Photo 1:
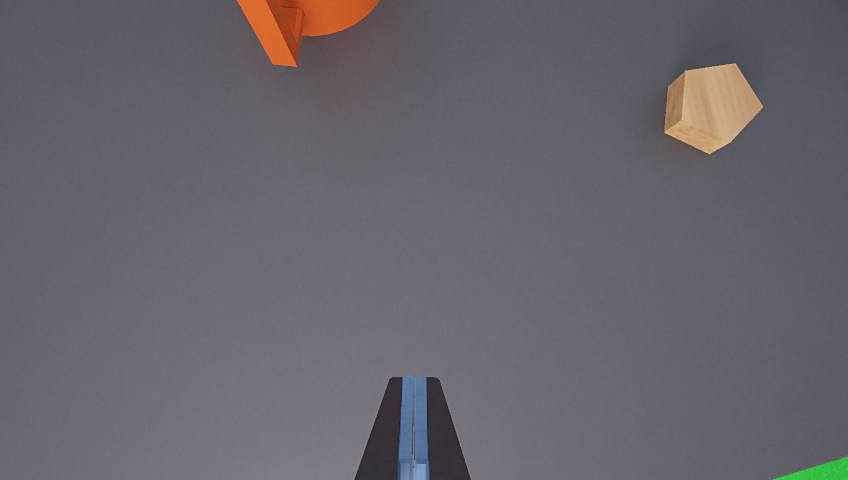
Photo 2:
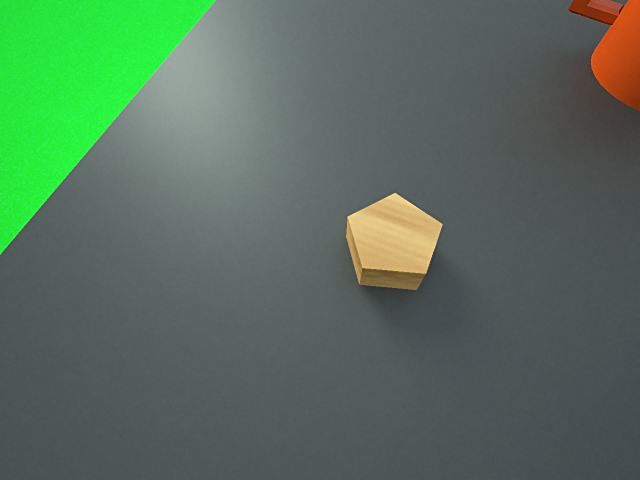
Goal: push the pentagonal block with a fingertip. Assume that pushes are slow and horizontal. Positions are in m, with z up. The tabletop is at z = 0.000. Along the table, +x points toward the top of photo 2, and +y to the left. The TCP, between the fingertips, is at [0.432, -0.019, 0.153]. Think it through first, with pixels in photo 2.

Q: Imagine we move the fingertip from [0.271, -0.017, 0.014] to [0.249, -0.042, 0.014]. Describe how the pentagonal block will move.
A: Center of mass: [391, 243]
Path: [349, 182] to [405, 219]
Looking along the push, its line passes 0.012 m left of the center of mass.
Pushing on the left turns it clockwise.
Answer: It slides, and turns clockwise by about 20° (seen from above).
